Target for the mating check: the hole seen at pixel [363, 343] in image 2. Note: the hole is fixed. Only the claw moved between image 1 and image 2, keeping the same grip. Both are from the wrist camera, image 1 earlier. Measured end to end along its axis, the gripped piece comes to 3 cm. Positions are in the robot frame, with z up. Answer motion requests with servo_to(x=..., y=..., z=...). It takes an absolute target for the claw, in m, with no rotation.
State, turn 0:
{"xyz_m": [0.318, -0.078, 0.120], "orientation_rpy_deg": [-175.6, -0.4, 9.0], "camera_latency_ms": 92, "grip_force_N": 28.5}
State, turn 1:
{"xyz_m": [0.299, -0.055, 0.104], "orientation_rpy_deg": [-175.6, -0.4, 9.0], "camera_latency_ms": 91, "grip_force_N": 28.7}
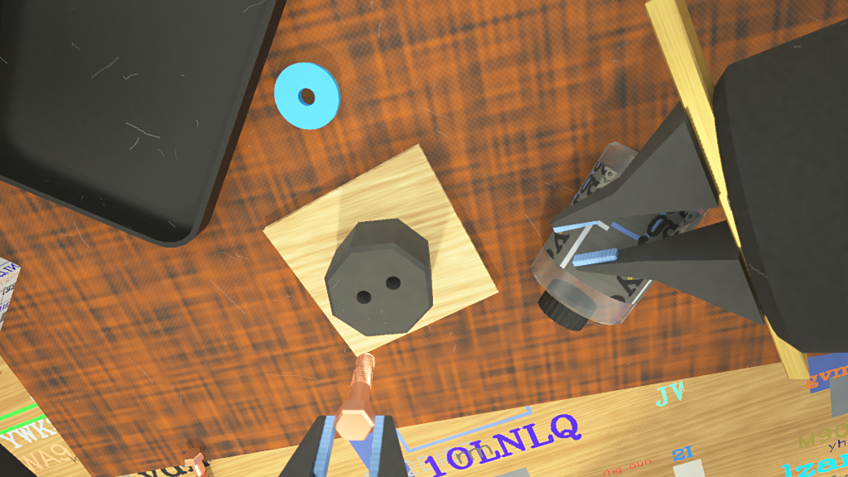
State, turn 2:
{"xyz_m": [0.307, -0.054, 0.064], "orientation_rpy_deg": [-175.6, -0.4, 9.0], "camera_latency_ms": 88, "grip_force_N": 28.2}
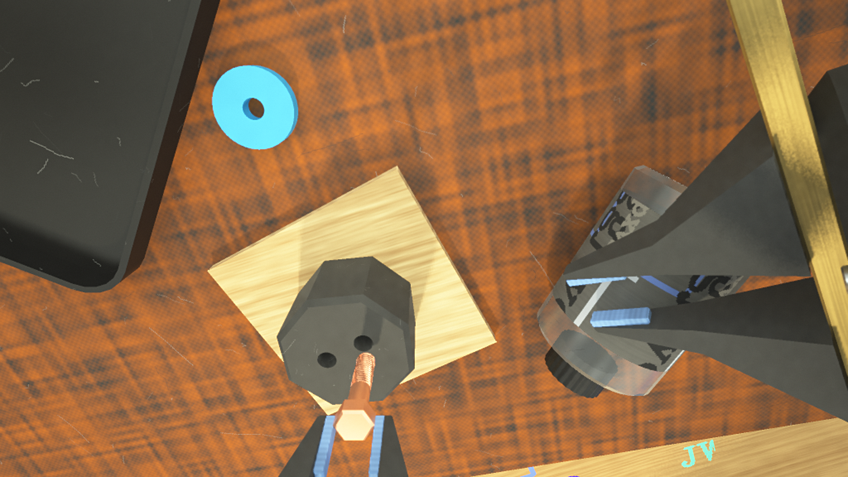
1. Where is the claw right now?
[0.307, -0.054, 0.064]
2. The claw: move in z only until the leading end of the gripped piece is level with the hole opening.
servo_to(x=0.307, y=-0.054, z=0.060)
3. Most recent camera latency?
88 ms
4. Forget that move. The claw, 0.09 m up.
servo_to(x=0.307, y=-0.054, z=0.154)
